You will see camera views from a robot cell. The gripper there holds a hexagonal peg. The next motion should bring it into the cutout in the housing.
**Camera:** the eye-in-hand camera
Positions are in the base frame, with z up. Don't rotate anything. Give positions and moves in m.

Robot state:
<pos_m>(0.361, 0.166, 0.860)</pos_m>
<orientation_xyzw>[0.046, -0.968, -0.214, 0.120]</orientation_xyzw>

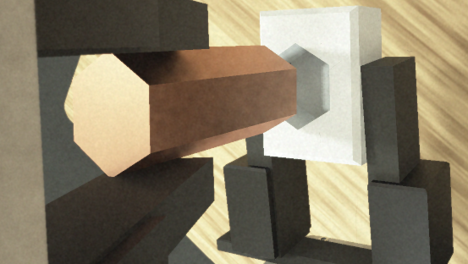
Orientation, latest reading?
[0.046, -0.968, -0.214, 0.120]

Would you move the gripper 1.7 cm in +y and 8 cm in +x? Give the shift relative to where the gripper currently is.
(0.080, 0.017, 0.000)
